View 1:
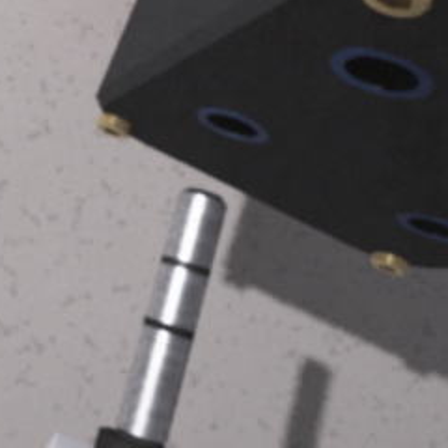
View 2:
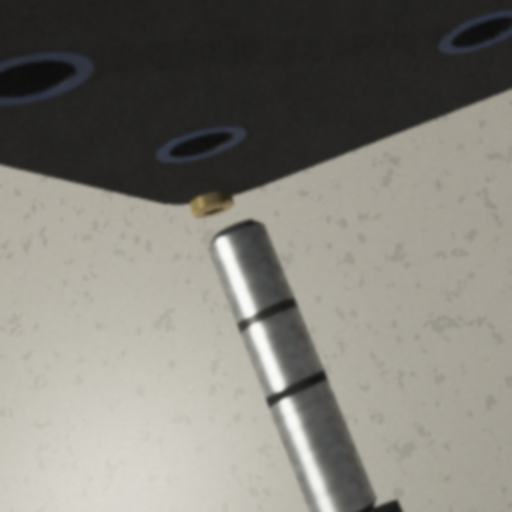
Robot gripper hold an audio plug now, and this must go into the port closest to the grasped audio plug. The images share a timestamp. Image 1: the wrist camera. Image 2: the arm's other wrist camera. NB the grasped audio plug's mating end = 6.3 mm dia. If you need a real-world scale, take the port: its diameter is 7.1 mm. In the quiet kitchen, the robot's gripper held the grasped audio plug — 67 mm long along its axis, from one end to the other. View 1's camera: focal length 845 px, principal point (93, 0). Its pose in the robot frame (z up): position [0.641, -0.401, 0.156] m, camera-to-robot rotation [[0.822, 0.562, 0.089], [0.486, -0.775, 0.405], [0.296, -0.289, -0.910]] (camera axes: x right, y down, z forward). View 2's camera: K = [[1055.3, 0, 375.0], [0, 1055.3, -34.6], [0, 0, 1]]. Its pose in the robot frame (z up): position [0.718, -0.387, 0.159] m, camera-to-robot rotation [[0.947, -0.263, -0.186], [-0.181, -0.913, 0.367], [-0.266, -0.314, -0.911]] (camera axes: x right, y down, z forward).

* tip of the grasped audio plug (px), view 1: (205, 192)
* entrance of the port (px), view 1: (232, 125)
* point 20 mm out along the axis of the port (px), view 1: (180, 274)
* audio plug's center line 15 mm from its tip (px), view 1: (173, 311)
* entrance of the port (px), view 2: (201, 144)
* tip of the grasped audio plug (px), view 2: (232, 228)
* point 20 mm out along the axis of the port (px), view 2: (250, 335)
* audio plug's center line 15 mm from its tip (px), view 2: (289, 368)
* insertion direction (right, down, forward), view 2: [-0.30, -0.87, 0.39]
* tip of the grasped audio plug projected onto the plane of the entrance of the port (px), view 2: (211, 146)
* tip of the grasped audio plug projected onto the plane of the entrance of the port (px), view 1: (227, 129)

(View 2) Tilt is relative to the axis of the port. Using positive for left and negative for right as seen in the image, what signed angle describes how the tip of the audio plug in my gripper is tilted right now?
7°

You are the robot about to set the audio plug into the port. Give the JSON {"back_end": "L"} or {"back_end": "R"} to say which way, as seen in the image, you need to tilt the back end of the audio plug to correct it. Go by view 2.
{"back_end": "L"}

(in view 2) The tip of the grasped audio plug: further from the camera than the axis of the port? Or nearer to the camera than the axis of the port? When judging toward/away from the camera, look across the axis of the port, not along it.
further

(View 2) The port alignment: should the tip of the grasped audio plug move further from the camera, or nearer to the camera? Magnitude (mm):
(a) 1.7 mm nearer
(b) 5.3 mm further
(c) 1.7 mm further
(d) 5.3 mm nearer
a

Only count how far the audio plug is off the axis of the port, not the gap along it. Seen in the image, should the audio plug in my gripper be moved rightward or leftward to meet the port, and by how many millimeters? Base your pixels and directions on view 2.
Leftward, 1.0 mm

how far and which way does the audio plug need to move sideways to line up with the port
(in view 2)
1.0 mm left

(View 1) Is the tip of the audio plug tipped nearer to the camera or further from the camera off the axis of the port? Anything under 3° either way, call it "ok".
nearer
